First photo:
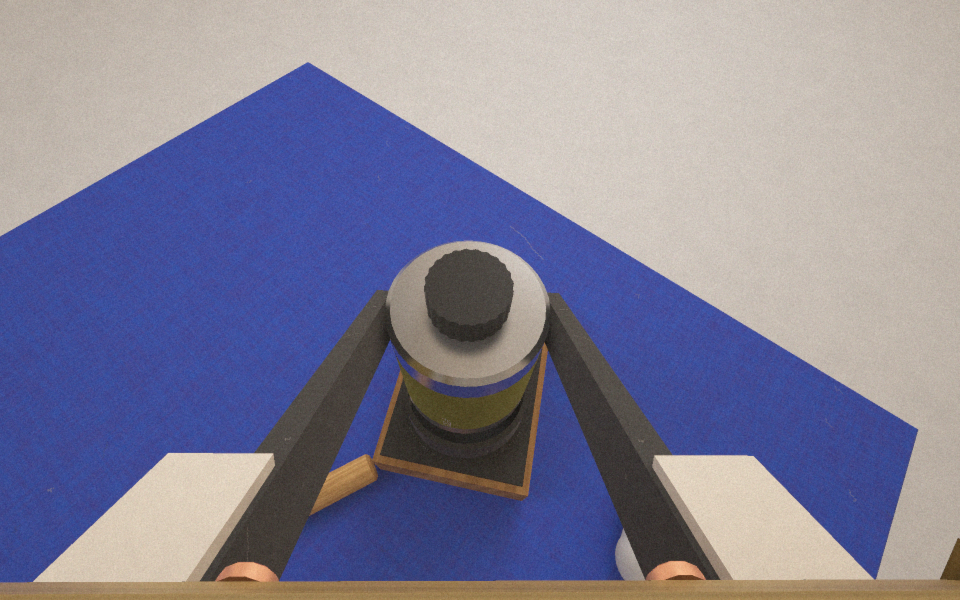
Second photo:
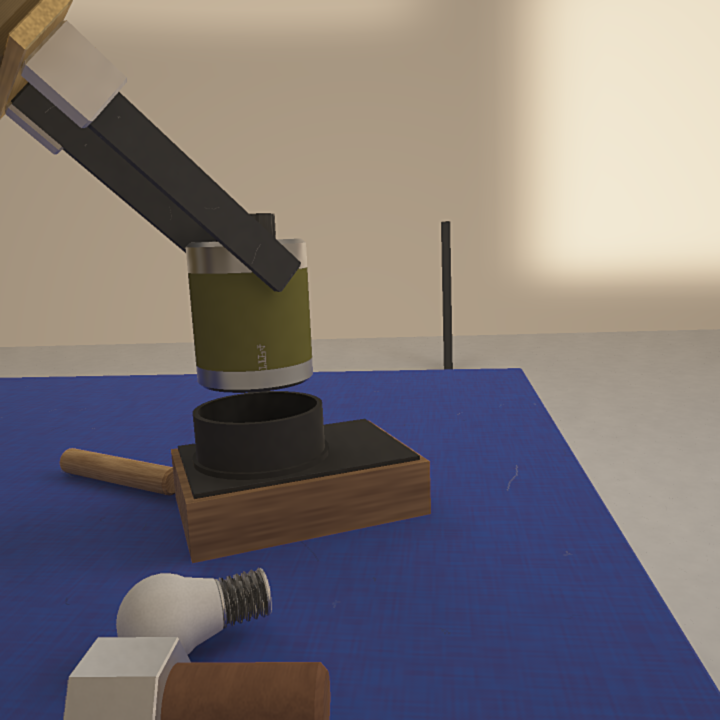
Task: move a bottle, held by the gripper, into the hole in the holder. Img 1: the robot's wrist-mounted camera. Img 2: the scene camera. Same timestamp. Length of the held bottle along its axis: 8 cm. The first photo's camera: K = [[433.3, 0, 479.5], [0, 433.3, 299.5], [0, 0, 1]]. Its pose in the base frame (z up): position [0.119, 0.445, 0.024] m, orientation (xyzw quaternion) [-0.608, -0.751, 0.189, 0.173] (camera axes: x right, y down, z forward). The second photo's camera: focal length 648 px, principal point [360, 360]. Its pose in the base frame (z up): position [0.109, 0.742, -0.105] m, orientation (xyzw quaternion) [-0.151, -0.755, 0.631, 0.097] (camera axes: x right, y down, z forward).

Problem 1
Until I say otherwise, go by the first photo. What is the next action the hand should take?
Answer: It's lined up and straight, so push it straight in.
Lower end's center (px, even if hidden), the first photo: [466, 373]
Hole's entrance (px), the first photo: [466, 383]
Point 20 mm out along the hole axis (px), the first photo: [466, 368]
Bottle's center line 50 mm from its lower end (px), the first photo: [467, 327]
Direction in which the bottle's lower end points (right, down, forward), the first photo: [-0.04, 0.49, 0.87]
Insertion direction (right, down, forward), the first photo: [-0.03, 0.49, 0.87]
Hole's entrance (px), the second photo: [258, 406]
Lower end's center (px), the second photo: [256, 379]
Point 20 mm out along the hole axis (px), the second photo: [255, 366]
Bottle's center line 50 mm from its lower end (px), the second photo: [249, 278]
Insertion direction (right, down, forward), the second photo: [0.04, 0.98, 0.19]
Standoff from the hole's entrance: 13.3 mm
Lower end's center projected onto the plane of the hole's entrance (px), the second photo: [258, 406]
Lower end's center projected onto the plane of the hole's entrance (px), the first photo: [466, 382]
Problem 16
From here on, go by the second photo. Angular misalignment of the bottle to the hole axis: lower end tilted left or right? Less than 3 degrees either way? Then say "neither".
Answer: neither
